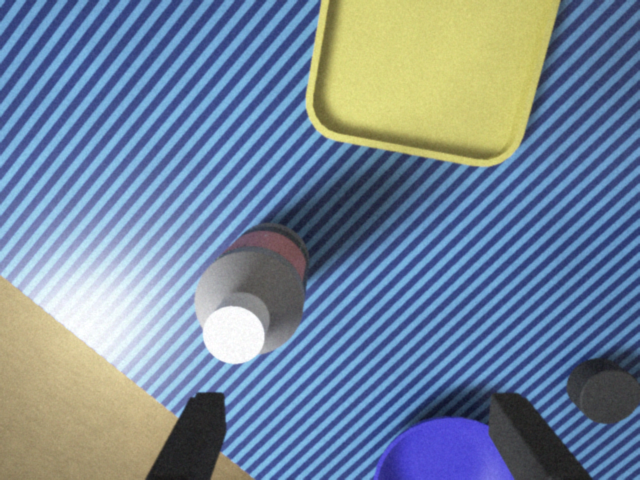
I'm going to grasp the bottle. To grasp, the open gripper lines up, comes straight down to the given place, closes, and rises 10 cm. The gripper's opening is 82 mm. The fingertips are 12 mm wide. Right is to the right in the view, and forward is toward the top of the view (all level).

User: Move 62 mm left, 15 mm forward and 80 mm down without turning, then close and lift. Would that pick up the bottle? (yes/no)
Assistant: no

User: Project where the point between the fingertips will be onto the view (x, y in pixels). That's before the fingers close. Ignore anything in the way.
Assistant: [219, 287]
